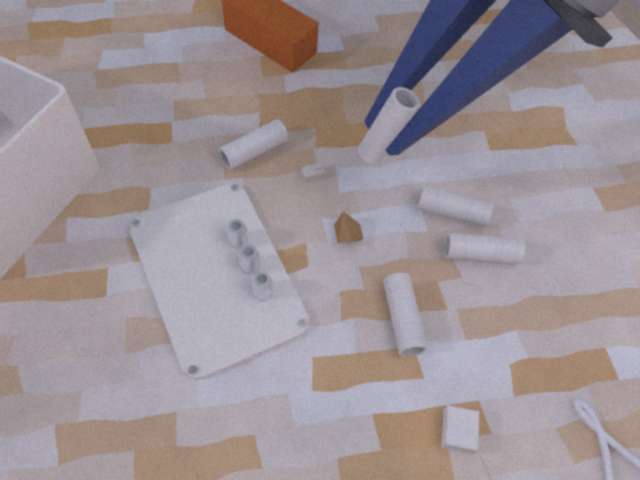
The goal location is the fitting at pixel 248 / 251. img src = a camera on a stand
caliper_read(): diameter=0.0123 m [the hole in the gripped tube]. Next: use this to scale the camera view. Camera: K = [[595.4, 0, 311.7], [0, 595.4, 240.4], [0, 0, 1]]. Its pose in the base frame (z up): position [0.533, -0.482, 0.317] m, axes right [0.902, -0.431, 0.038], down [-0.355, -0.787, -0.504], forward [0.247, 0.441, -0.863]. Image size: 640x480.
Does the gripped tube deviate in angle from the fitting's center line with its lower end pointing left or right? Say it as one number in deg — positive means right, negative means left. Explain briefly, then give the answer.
Lower end at (370, 153)
30 mm back along its center line: (393, 117)
If it were straight, that would be at (377, 117)
The difference has a component of 16.7 px right
At about 1.89 px/mm, that's 16.7 / 1.89 = 8.8 mm
Its back end leans asin(8.8 / 30) = 17° that way, so its lower end points left
Answer: -17

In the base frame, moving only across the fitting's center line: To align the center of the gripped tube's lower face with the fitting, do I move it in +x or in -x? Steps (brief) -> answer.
Move right ≈ -65.7 mm, along [0.88, -0.47, 0.00]
Move away from the camera ≈ -52.3 mm, along [0.47, 0.88, 0.00]
x: -65.7 × 0.88 + -52.3 × 0.47 = -82.4 mm
Answer: -x

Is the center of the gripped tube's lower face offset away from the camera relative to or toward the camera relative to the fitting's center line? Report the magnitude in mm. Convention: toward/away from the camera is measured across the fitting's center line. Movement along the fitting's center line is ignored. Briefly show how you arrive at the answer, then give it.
Lower end at (370, 153), fitting at (248, 251)
Gap along the axis ≈ 29.0 mm
Pushed straight on, it lands at (364, 183)
Its miss has a component of 74.8 px away from the camera
Scale that way ≈ 1.43 px/mm
Offset = 74.8 / 1.43 = 52.3 mm
Answer: away, 52.3 mm

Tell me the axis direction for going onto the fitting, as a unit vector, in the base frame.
[0.00, 0.00, -1.00]

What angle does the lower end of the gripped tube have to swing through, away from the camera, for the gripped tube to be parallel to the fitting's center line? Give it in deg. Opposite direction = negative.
4

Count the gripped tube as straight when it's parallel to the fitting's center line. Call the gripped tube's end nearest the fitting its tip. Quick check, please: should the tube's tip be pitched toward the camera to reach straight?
No

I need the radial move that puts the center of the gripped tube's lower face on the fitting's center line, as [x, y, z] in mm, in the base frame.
[-82.6, -14.9, 0.0]

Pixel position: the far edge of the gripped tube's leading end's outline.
(370, 143)

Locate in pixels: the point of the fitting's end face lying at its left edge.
(240, 251)

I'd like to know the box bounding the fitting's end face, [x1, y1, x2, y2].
[240, 244, 256, 258]
